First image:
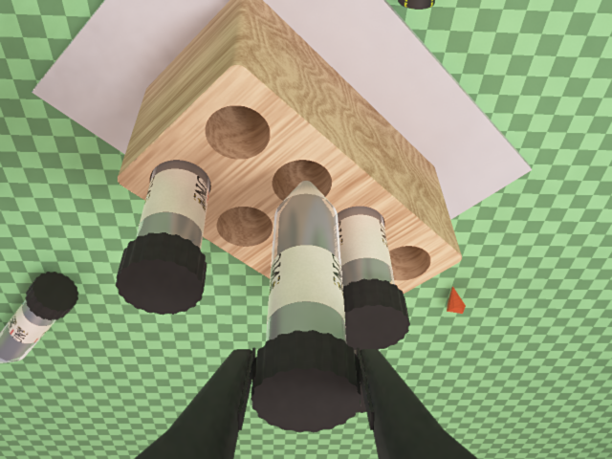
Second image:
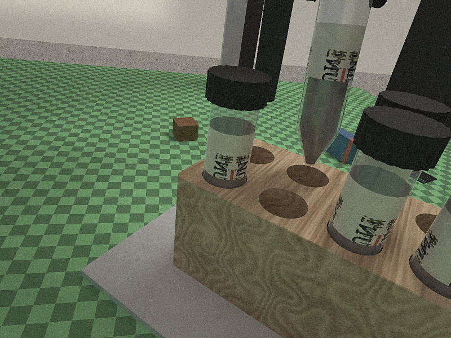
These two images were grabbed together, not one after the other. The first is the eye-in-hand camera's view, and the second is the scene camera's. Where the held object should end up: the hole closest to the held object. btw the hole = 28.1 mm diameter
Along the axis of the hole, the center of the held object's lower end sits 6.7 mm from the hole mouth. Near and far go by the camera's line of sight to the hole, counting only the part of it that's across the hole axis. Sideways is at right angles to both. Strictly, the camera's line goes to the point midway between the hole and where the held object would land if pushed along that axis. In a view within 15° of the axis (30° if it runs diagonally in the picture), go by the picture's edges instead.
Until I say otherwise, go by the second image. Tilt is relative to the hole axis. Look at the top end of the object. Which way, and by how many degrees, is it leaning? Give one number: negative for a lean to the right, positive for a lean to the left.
+4°

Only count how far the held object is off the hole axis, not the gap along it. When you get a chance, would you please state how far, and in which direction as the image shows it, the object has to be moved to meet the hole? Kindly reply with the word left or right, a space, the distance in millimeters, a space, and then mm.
right 0.8 mm

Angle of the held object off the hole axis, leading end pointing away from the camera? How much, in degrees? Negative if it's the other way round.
-3

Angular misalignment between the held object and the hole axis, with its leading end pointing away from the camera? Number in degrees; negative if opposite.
-3

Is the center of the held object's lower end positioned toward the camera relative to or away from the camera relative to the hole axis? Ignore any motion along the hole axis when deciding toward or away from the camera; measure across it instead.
away
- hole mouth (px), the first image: [302, 183]
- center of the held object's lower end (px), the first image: [306, 186]
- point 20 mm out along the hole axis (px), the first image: [303, 212]
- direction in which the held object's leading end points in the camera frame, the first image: [0.00, -0.63, 0.77]
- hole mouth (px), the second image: [307, 175]
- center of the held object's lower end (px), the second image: [309, 163]
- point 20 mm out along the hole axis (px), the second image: [315, 148]
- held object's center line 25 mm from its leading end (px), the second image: [317, 127]
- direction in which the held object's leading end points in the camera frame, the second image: [-0.08, 0.90, 0.44]
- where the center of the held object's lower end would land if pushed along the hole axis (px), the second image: [307, 172]
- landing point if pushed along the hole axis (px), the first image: [305, 177]

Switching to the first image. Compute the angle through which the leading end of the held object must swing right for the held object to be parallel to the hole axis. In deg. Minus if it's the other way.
-1
